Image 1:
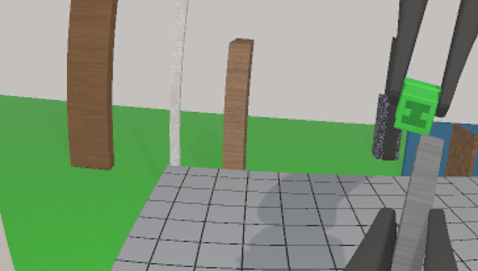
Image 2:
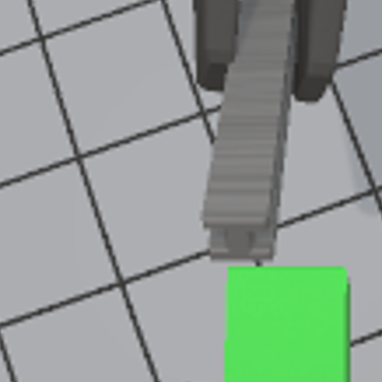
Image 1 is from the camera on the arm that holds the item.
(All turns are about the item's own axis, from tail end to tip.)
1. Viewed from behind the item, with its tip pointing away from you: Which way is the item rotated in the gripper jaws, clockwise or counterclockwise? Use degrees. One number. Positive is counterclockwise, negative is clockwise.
-15
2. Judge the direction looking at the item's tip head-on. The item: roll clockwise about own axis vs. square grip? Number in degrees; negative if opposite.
-15
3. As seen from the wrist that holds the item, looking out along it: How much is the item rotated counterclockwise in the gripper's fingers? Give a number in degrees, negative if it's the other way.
-15
